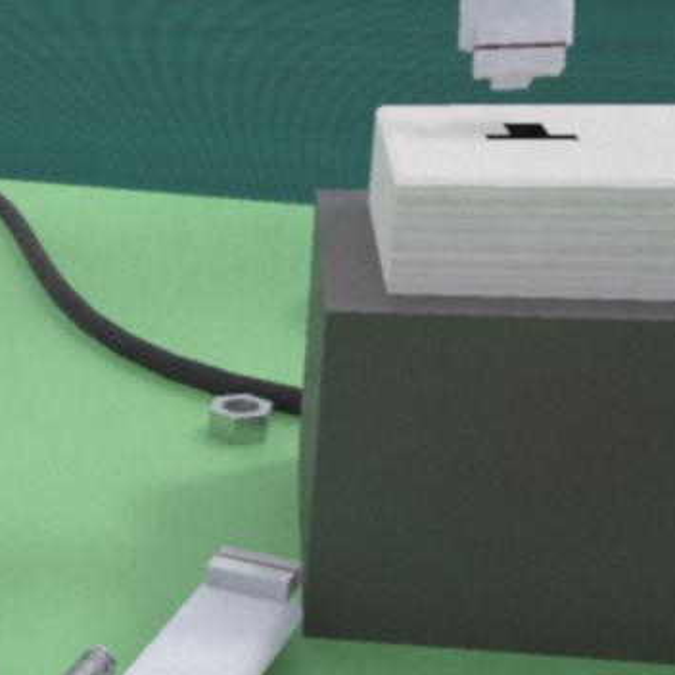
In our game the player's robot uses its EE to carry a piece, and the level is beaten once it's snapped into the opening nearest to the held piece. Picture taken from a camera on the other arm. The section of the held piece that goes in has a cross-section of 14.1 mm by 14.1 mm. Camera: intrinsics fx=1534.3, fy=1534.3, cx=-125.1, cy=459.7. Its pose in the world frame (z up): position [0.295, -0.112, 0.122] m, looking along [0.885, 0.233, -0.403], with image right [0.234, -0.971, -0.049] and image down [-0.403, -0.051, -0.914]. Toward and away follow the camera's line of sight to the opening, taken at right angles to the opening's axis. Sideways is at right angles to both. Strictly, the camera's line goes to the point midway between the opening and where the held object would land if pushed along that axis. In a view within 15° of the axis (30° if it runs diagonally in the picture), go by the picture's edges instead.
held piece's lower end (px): (513, 80)
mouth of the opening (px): (527, 131)
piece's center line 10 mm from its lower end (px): (515, 22)
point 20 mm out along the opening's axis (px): (541, 12)
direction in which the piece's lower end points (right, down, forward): [-0.02, 1.00, 0.03]
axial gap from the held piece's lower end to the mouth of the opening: 8.0 mm
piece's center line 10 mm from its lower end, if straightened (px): (520, 21)
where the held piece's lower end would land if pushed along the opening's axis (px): (508, 126)
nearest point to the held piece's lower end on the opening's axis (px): (533, 84)
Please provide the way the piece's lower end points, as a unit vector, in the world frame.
[-0.38, -0.02, -0.92]
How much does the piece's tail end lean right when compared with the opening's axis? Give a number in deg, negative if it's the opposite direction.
-4
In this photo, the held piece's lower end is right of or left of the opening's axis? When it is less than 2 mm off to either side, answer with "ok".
left
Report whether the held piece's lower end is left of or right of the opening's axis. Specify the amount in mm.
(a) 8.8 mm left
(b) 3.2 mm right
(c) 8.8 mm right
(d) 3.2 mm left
d
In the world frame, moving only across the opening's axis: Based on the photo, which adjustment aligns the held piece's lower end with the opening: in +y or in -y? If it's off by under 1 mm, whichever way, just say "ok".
-y
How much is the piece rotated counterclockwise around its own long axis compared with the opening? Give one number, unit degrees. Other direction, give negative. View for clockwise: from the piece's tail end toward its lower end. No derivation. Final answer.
-2
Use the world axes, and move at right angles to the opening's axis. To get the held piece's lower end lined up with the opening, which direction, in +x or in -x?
-x
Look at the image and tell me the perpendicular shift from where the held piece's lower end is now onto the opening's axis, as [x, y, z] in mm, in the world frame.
[-4.0, -2.6, 0.0]
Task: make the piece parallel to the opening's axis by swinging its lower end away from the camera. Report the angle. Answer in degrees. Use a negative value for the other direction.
+22
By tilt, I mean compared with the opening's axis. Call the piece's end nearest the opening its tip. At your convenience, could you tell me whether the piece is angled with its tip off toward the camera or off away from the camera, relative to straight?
Toward
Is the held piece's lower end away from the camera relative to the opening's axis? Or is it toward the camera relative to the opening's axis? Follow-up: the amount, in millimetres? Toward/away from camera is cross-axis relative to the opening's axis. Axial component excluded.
away, 3.5 mm
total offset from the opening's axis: 4.8 mm
